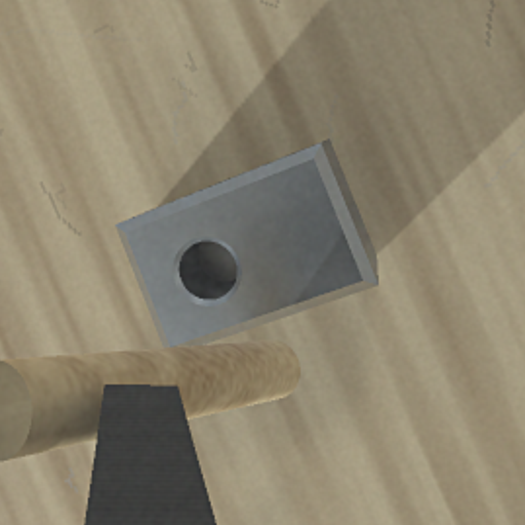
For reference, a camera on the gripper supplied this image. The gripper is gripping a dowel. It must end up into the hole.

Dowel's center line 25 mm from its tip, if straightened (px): (246, 441)
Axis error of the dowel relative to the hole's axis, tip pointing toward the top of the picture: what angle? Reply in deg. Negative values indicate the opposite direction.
-11.9
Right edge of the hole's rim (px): (236, 273)
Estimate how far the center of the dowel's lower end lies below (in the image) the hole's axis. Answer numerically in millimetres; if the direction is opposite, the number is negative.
12.2
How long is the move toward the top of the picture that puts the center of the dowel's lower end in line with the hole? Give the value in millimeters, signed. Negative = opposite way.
12.2
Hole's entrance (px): (206, 271)
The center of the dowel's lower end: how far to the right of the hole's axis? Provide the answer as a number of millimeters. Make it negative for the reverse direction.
10.3
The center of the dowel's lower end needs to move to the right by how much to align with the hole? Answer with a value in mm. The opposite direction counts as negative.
-10.3
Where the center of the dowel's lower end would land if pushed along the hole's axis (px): (277, 359)
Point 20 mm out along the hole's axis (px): (173, 302)
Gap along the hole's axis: 4.5 mm
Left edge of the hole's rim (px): (177, 270)
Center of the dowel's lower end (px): (273, 369)
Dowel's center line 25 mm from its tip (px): (180, 383)
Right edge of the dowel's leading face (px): (300, 372)
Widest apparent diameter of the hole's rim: 60 px
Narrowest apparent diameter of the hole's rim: 57 px
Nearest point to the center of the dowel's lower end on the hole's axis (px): (200, 277)
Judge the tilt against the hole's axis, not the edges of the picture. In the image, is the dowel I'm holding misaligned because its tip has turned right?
Yes
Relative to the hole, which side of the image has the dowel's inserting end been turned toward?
Right
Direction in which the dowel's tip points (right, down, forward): [0.53, 0.15, 0.84]
